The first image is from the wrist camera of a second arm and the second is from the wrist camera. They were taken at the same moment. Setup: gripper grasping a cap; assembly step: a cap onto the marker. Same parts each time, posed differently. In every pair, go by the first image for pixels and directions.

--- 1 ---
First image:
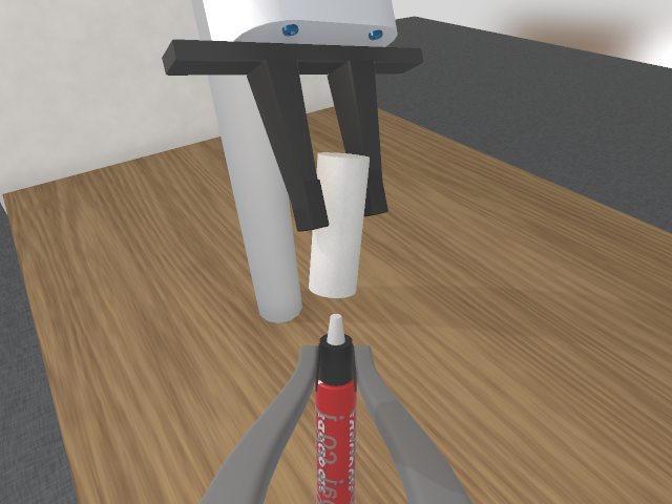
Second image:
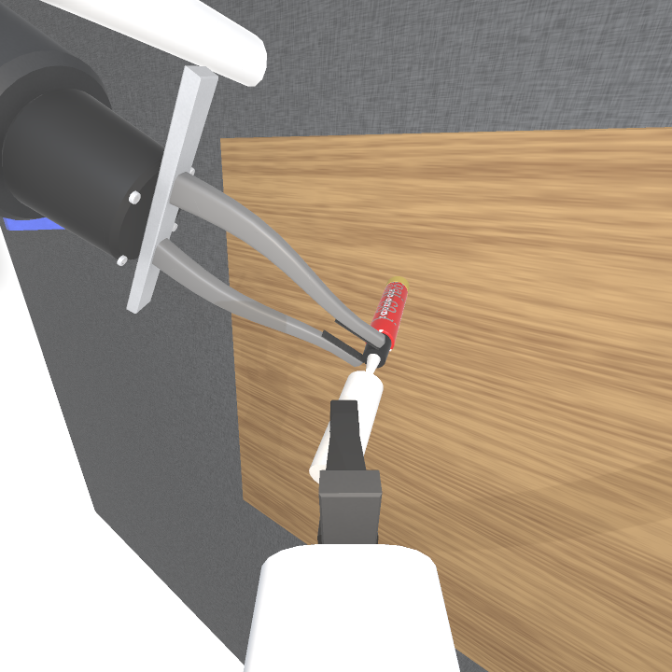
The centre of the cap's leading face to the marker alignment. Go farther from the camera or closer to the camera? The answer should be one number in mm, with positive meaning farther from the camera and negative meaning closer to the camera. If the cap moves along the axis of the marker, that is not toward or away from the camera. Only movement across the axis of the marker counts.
0.8
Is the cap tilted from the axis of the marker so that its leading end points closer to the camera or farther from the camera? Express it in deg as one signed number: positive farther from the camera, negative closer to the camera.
-1
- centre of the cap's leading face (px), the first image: (332, 289)
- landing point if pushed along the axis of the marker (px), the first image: (332, 317)
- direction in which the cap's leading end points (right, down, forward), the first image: [-0.08, 0.95, 0.30]

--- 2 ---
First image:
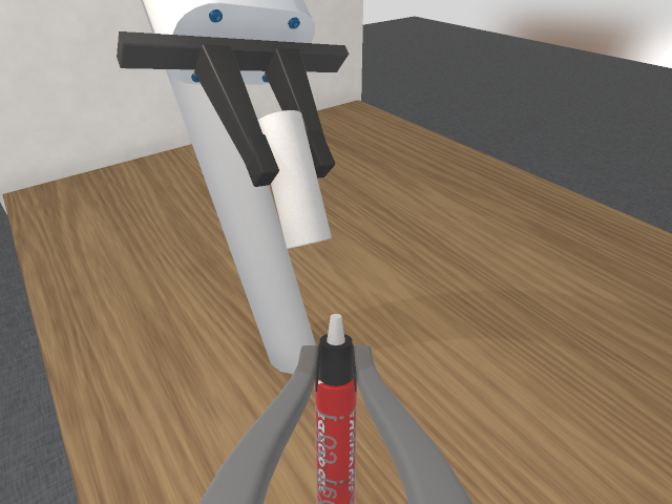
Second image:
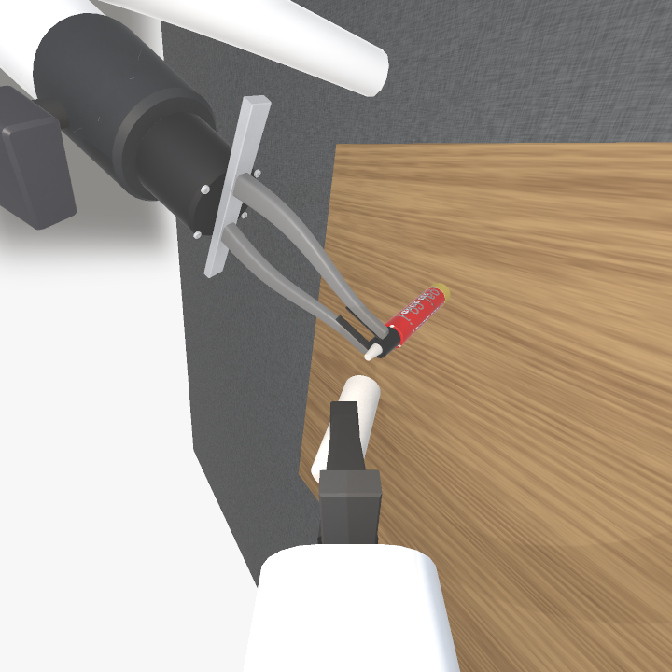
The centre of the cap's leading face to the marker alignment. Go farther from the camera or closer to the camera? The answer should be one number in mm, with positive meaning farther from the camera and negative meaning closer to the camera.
-10.5
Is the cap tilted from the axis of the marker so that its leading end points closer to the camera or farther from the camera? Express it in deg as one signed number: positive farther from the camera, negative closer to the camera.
-17
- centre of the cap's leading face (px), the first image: (309, 243)
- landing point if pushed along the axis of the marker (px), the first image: (310, 305)
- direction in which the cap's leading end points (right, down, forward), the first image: [0.24, 0.97, 0.03]
